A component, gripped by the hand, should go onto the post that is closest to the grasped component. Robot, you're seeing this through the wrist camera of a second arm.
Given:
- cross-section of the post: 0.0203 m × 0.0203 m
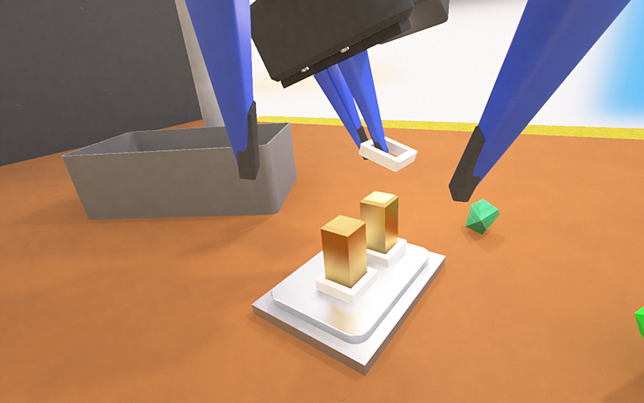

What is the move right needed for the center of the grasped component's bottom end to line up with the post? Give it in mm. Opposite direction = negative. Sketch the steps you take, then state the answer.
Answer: Lower end at x=386, y=157, post at x=379, y=197
Gap along the axis ≈ 25.7 mm
Pushed straight on, it lands at x=386, y=190
Its miss has a component of 7.7 px right
Scale that way ≈ 1.38 px/mm
Offset = 7.7 / 1.38 = 5.6 mm
Final answer: -5.6
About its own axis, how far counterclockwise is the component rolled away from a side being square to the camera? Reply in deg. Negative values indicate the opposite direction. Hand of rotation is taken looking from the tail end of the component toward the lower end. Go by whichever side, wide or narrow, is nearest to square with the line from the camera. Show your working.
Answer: Across its lower end, its midline runs from x=368, y=148 to x=405, y=166
Square to the camera, that would run from x=365, y=151 to x=407, y=163
So it's rolled about 22° clockwise
Final answer: -22
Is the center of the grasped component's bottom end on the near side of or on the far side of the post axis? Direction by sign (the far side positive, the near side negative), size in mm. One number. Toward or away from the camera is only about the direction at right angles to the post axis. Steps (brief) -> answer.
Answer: Lower end at x=386, y=157, post at x=379, y=197
Gap along the axis ≈ 25.7 mm
Pushed straight on, it lands at x=386, y=190
Its miss has a component of 6.2 px to the far side
Scale that way ≈ 0.52 px/mm
Offset = 6.2 / 0.52 = 11.9 mm
Final answer: 11.9
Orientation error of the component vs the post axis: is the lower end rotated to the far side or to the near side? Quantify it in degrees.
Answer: Far side, 7°
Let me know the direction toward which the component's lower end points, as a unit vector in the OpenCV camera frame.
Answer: [-0.19, 0.81, 0.55]
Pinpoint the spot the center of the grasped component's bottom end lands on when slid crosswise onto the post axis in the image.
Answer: x=378, y=162
